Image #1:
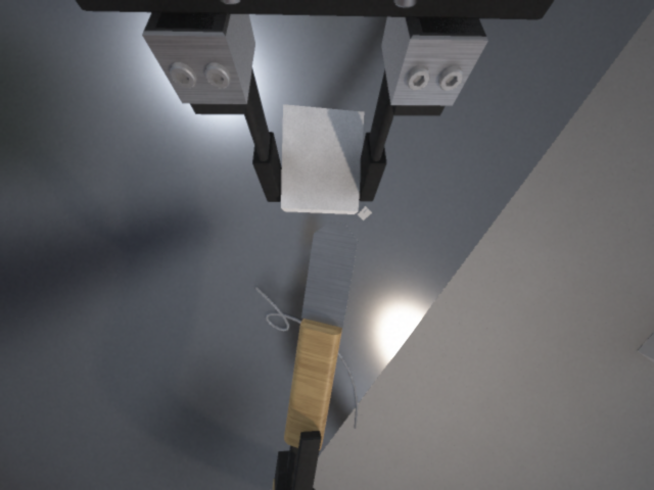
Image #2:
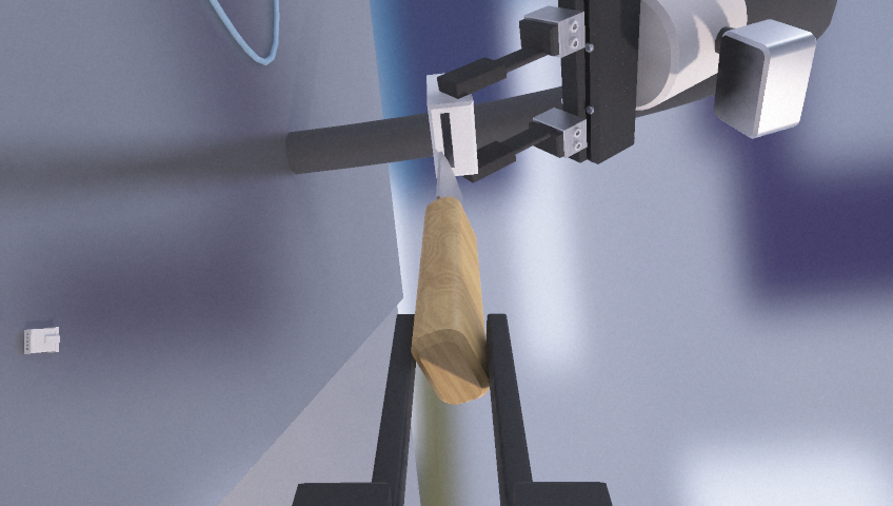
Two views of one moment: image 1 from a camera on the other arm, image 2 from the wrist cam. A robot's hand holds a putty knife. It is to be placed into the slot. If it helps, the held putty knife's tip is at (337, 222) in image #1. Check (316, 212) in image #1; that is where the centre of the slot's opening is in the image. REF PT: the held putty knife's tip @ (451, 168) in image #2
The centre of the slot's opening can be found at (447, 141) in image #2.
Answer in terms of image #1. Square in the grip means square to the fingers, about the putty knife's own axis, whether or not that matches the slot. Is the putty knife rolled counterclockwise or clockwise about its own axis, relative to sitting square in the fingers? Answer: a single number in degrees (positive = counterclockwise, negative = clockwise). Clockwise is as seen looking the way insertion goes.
23

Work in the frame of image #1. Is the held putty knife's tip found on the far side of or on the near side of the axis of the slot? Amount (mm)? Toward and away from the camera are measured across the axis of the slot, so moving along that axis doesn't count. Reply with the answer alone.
1 mm to the far side

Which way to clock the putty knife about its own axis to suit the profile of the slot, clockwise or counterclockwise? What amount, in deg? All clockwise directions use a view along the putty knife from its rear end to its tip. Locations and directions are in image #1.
18 degrees clockwise

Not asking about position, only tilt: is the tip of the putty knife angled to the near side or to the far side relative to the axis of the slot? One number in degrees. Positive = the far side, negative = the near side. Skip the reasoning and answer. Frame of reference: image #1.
-1

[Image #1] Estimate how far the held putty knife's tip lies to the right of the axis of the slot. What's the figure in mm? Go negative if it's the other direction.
12

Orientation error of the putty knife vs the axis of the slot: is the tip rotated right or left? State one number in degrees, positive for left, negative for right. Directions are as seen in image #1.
-6

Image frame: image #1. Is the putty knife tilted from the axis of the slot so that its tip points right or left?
Right
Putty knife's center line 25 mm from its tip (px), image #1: (330, 267)
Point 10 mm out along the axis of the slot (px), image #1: (315, 230)
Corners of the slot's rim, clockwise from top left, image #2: (439, 113), (449, 112), (454, 167), (445, 168)
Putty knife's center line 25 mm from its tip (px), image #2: (451, 189)
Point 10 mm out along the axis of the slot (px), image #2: (448, 150)
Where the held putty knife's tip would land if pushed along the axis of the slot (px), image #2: (450, 164)
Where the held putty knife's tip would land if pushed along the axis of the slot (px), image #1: (338, 212)

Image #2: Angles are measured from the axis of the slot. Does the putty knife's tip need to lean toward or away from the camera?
It needs to lean toward the camera.

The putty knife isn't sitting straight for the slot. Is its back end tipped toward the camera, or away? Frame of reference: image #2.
Toward
